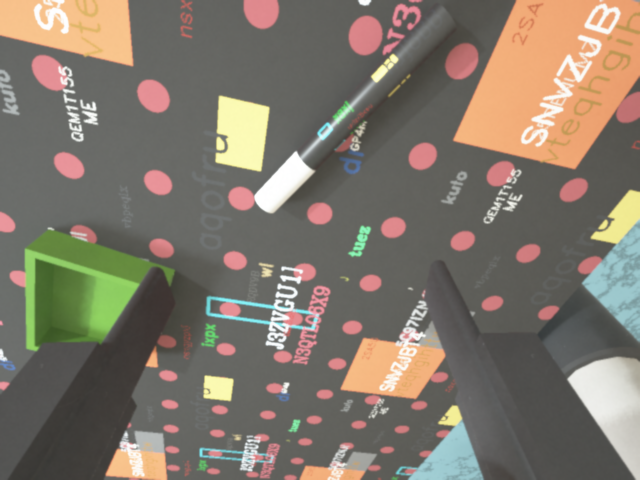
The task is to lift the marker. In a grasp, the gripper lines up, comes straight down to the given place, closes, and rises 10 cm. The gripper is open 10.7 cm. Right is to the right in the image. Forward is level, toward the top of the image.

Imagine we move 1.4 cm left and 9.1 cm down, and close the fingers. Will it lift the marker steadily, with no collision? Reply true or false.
true

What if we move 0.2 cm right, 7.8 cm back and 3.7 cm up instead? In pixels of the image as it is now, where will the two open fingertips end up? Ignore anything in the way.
(187, 469) and (421, 465)

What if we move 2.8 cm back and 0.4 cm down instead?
(188, 325) and (413, 321)

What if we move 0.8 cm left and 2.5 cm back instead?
(167, 327) and (400, 322)

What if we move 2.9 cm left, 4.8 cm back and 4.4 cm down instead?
(169, 296) and (345, 292)

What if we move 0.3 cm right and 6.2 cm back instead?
(206, 375) and (411, 370)

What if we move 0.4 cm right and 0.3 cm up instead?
(176, 291) and (437, 286)

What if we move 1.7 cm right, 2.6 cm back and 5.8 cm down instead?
(244, 253) and (420, 249)

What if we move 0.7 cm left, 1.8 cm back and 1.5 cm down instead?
(176, 293) and (396, 288)
